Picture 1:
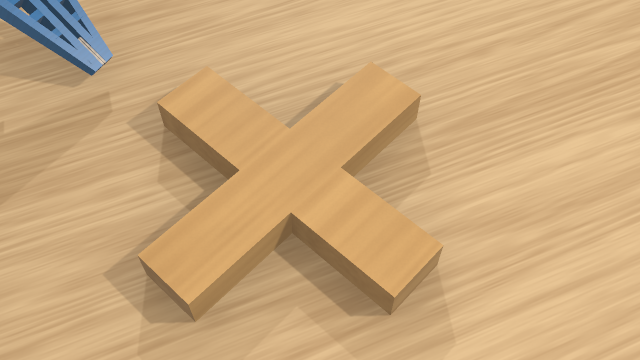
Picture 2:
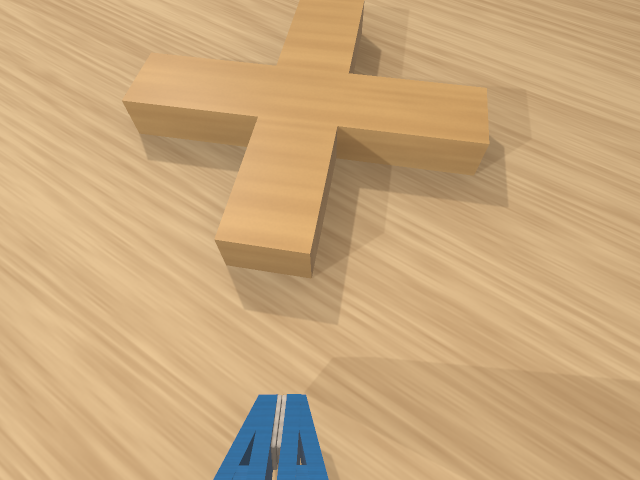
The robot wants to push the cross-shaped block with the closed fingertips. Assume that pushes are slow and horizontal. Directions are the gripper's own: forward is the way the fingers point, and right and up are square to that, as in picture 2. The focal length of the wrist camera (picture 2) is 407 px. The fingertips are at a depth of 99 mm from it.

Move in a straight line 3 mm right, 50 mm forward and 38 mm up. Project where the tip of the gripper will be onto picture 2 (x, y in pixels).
(302, 196)

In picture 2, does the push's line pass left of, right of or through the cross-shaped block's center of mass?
Through it

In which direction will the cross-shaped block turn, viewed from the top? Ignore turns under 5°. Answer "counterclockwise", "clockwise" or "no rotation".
no rotation
